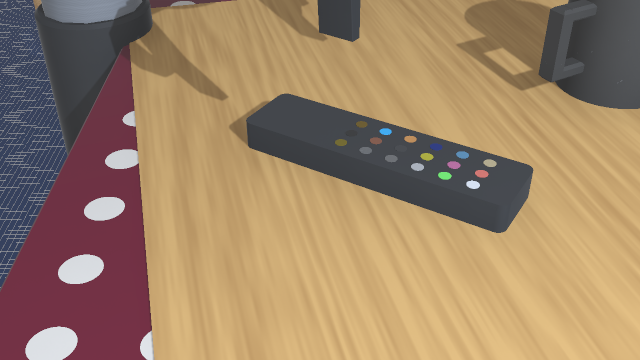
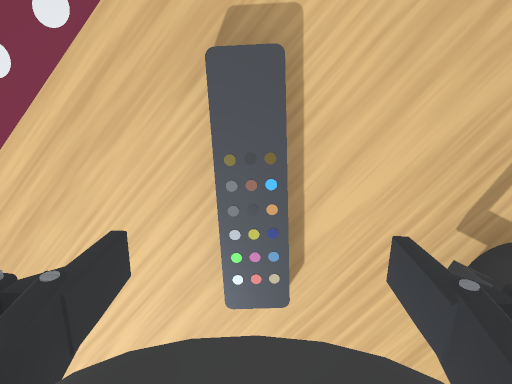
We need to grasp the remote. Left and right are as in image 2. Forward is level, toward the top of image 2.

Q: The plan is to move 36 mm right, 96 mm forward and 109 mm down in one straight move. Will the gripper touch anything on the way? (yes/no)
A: yes
